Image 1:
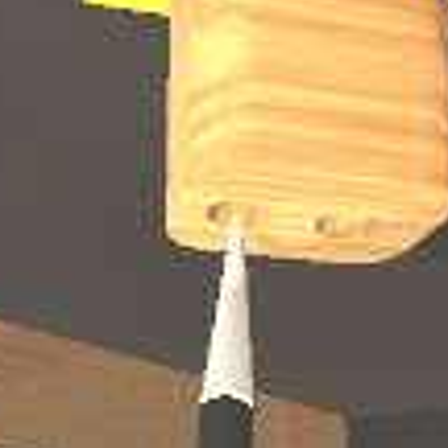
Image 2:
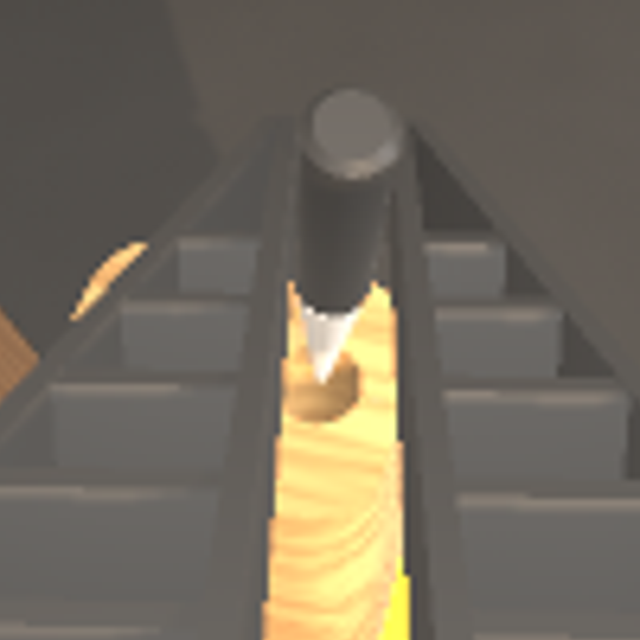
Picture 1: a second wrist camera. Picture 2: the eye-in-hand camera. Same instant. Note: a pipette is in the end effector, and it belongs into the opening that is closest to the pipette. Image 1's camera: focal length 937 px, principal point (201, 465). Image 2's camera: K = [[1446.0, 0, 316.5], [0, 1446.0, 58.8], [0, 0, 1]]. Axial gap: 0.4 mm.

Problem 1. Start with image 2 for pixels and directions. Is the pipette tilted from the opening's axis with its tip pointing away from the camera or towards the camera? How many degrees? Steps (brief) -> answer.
If it were straight, the pipette would be seen about 33° from end-on
It's seen about 15° from end-on
Its rear end leans 33 - 15 = 18° towards the camera, so its tip points away from the camera
So: away, 18°
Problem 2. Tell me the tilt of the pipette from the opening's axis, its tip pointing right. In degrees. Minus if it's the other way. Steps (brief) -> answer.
Tip at (320, 374)
50 mm back along its center line: (339, 226)
If it were straight, that would be at (317, 88)
The difference has a component of 18.9 px right
At about 10.59 px/mm, that's 18.9 / 10.59 = 1.8 mm
Its rear end leans asin(1.8 / 50) = 2° that way, so its tip points left
So: -2
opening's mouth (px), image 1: (241, 214)
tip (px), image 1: (238, 218)
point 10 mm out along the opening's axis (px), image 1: (241, 273)
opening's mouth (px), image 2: (316, 382)
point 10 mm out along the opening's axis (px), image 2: (315, 335)
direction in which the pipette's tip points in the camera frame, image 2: [-0.03, 0.46, 0.89]
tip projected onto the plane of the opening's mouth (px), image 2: (320, 376)
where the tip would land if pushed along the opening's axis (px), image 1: (238, 216)
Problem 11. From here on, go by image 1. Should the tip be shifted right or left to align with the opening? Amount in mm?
right, 0.6 mm
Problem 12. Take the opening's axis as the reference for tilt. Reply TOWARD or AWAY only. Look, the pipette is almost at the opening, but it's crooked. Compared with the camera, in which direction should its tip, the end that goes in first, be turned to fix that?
TOWARD
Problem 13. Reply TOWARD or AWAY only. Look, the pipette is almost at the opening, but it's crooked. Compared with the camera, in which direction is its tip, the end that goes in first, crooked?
AWAY
